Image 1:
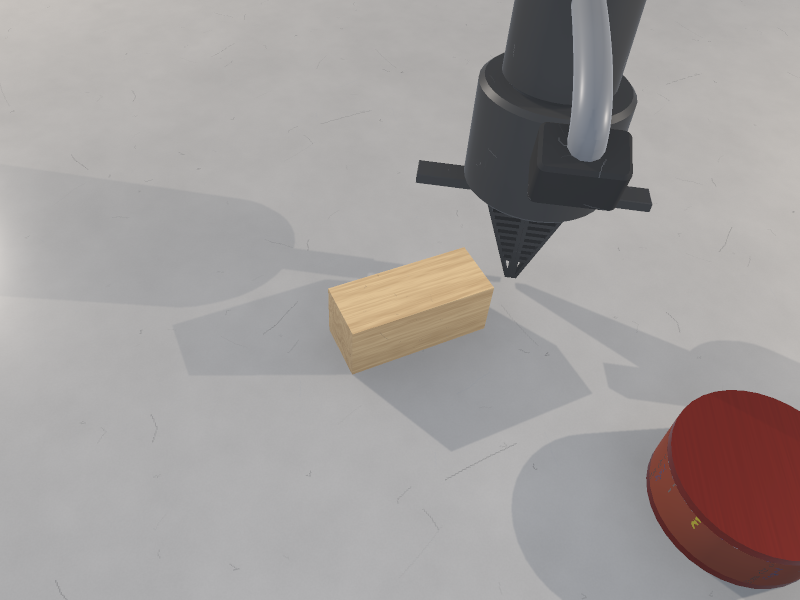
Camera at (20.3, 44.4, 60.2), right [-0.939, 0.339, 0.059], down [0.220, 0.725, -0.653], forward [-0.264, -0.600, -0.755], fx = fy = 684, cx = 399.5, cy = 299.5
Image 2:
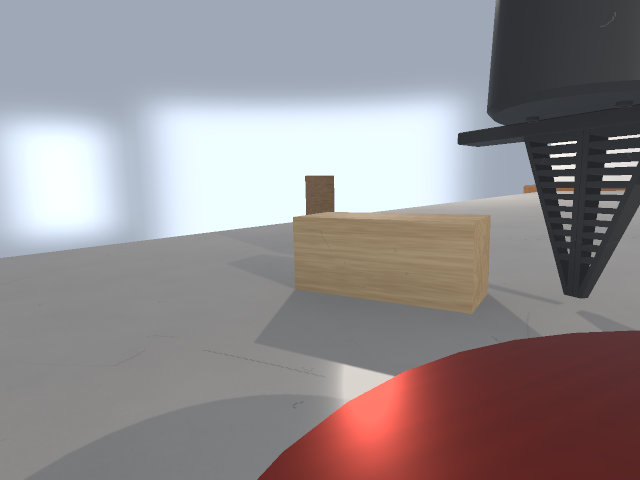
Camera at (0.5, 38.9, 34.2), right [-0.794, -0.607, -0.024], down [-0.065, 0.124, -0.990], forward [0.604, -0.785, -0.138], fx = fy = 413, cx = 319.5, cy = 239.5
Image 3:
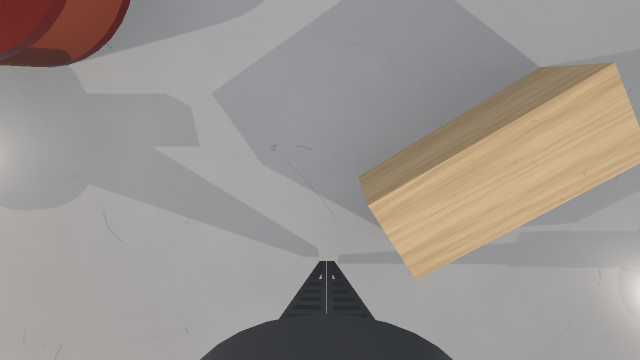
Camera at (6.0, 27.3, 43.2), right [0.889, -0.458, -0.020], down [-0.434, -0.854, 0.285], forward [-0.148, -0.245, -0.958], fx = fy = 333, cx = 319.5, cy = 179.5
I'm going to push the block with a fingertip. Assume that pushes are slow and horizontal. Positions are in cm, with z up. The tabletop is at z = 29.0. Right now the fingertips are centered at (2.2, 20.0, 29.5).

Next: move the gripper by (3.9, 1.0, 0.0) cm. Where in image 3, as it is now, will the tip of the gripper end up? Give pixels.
(396, 212)

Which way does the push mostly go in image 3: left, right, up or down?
right

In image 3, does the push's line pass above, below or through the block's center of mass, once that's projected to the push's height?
Through it

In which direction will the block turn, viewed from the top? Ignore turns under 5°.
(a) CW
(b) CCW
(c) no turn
c

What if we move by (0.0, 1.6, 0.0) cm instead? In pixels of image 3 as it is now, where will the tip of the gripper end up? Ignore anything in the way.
(310, 237)
